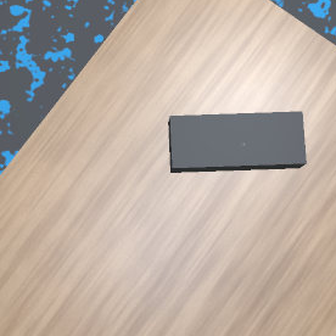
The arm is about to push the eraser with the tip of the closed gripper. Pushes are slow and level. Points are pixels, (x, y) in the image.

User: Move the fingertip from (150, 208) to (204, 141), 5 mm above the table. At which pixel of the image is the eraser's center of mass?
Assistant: (235, 142)

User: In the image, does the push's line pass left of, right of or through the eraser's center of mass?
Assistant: Left of it

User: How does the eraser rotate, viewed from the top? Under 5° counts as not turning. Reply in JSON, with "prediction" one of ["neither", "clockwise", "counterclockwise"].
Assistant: {"prediction": "clockwise"}
